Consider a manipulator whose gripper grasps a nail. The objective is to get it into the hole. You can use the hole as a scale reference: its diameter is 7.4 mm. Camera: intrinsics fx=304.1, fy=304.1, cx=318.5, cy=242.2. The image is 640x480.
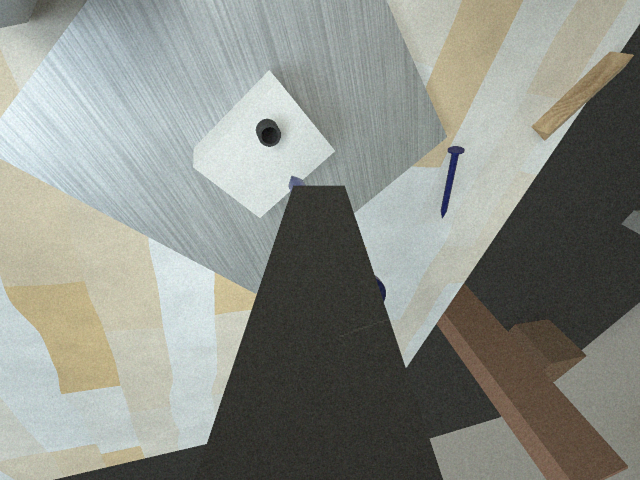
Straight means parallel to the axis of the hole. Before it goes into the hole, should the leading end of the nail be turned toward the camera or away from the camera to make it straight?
toward
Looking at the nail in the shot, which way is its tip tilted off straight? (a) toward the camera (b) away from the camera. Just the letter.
b
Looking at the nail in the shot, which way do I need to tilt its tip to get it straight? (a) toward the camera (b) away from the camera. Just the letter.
a
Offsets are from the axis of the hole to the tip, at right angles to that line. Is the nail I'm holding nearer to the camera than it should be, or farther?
It's nearer than it should be.
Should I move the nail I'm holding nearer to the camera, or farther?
I should move it farther.
